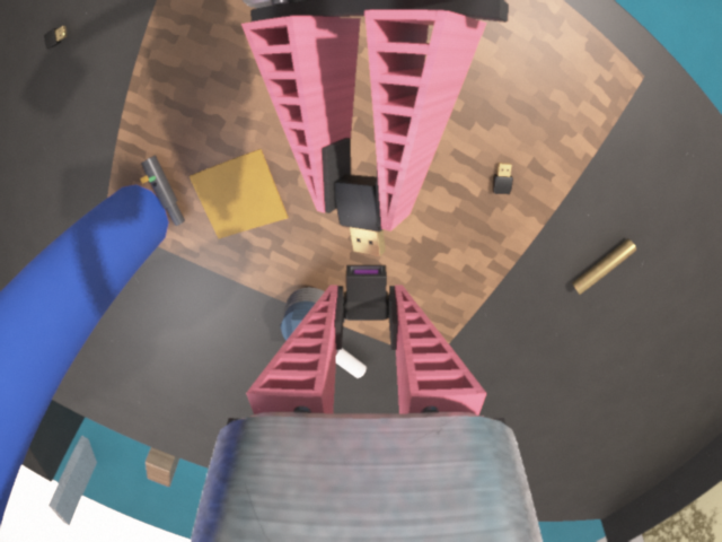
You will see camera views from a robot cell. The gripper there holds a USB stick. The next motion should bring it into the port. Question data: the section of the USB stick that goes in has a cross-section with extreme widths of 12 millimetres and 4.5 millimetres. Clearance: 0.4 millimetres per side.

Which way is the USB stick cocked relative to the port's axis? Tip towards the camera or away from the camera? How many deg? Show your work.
Tip at (369, 251)
20 mm back along its center line: (362, 204)
If it were straight, that would be at (369, 203)
The difference has a component of 0.1 px away from the camera
At about 1.19 px/mm, that's 0.1 / 1.19 = 0.1 mm
Its back end leans asin(0.1 / 20) = 0° that way
Answer: 0°
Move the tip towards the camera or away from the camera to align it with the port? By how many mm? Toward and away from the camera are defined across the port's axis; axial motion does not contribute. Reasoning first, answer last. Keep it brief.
Tip at (369, 251), port at (366, 270)
Gap along the axis ≈ 11.8 mm
Pushed straight in, it lands at (369, 275)
Its miss has a component of 5.6 px towards the camera
Scale that way ≈ 1.44 px/mm
Offset = 5.6 / 1.44 = 3.9 mm
Answer: away, 3.9 mm
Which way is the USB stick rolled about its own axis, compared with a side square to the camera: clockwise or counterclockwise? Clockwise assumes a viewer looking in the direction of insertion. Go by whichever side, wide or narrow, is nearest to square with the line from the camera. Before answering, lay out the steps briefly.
Across its tip, its midline runs from (356, 248) to (383, 253)
Square to the camera, that would run from (354, 253) to (385, 248)
So it's rolled about 35° clockwise
Answer: clockwise
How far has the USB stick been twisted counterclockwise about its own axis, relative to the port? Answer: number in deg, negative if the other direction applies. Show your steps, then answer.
Across its tip, its midline runs from (356, 248) to (383, 253)
Matched to the port, that would run from (354, 252) to (385, 249)
So it's rolled about 31° clockwise
Answer: -31
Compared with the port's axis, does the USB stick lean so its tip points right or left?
right
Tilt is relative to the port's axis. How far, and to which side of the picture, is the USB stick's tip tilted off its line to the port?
8° to the right
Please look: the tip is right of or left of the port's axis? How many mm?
right, 1.3 mm
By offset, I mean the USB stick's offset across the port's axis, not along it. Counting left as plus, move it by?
1.3 mm
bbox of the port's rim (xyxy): [350, 266, 382, 274]
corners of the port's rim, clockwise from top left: (350, 266), (381, 266), (382, 274), (350, 274)
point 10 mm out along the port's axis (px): (366, 249)
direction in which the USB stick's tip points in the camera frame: [0.13, 0.81, 0.58]
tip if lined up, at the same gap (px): (366, 245)
